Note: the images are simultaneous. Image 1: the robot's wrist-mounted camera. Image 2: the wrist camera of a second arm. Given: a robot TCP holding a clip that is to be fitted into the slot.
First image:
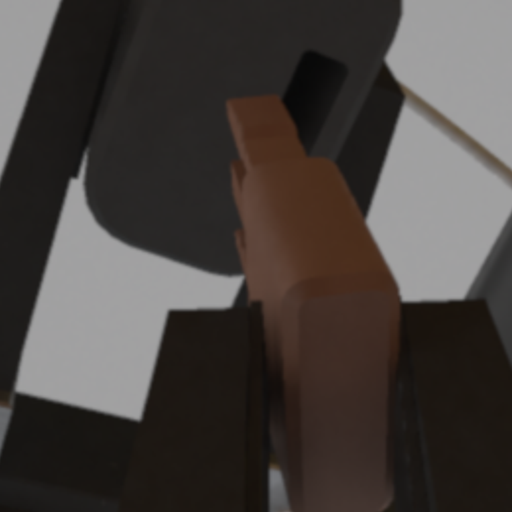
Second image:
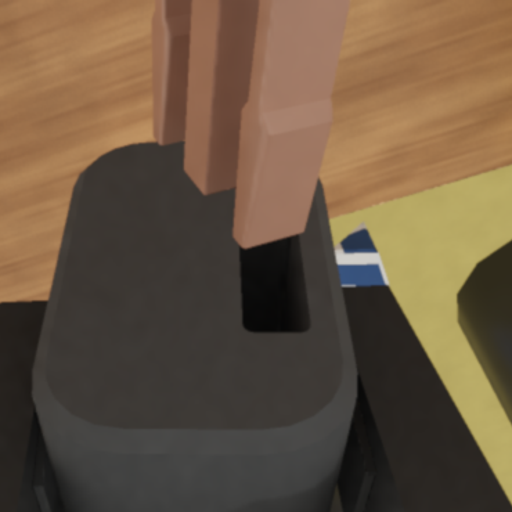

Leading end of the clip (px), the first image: (256, 172)
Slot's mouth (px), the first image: (293, 132)
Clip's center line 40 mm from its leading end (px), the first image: (333, 384)
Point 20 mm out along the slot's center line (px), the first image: (317, 202)
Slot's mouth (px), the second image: (270, 259)
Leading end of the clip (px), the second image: (223, 179)
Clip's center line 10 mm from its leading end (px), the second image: (234, 64)
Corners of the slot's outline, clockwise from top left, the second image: (237, 199), (294, 199), (312, 332), (242, 332)
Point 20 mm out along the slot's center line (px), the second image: (287, 57)
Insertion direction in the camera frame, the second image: [0.03, 0.70, 0.72]
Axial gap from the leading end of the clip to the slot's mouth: 11 mm
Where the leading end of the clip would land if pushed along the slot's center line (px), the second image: (221, 277)
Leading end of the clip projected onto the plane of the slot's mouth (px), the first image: (248, 137)
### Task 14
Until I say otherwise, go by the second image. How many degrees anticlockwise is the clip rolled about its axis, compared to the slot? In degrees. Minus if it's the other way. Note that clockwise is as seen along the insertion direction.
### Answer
+27
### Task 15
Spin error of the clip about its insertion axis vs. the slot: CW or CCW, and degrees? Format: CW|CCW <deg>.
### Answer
CCW 27
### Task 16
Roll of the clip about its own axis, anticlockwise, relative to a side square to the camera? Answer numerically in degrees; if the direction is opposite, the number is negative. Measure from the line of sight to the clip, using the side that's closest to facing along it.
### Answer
+30
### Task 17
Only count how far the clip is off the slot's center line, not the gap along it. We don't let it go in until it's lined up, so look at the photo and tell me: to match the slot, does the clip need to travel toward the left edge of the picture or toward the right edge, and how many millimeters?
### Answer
Toward the right edge, 5 mm
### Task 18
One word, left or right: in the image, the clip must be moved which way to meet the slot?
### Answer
right
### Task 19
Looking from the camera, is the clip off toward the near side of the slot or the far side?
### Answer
Near side
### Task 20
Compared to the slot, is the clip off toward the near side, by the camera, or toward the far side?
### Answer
Toward the near side, 3 mm.
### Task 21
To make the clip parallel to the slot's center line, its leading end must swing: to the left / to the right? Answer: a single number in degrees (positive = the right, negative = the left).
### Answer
+4
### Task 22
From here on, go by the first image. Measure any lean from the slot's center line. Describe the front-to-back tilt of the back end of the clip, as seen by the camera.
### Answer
Leaning away from the camera
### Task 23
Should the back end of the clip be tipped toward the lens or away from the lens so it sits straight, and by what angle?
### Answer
Toward the lens, 3°
